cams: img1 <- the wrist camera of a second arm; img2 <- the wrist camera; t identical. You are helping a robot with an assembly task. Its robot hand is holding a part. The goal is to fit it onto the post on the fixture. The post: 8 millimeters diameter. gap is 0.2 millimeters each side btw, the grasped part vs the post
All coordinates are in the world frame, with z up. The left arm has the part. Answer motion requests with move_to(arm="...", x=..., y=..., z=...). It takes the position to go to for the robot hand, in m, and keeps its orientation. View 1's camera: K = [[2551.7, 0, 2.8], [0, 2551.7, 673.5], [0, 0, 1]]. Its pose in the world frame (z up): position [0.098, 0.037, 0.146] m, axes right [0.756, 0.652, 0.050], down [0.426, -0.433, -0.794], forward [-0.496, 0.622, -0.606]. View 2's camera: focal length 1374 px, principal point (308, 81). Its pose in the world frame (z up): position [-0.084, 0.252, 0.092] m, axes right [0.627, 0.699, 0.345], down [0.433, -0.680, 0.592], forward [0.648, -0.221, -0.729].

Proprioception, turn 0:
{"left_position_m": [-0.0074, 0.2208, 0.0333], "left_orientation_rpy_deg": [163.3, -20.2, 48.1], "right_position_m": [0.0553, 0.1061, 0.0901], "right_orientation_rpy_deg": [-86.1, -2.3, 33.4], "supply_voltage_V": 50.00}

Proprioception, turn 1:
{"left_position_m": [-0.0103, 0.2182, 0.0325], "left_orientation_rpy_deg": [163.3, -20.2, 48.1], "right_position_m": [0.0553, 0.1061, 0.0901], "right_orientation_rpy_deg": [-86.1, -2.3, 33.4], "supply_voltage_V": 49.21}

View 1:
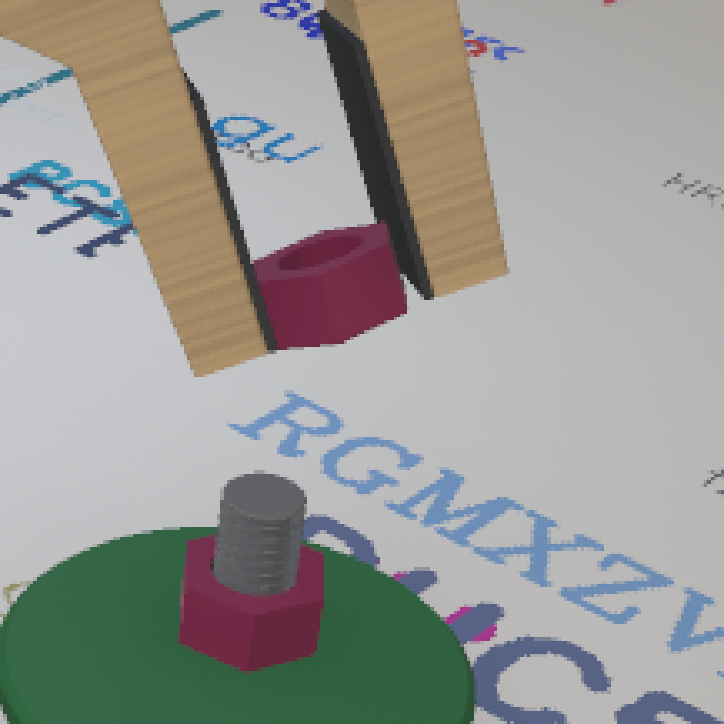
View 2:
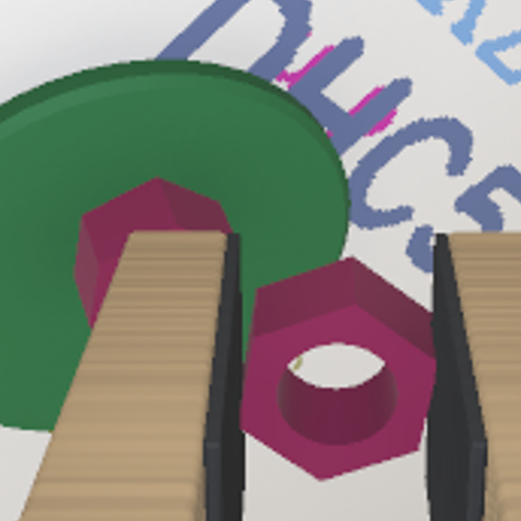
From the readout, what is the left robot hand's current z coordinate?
0.0325

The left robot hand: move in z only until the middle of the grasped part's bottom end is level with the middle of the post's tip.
move_to(arm="left", x=-0.0103, y=0.2182, z=0.0212)

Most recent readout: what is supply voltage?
49.21 V

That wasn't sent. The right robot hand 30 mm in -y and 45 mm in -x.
move_to(arm="right", x=0.0103, y=0.0761, z=0.0901)
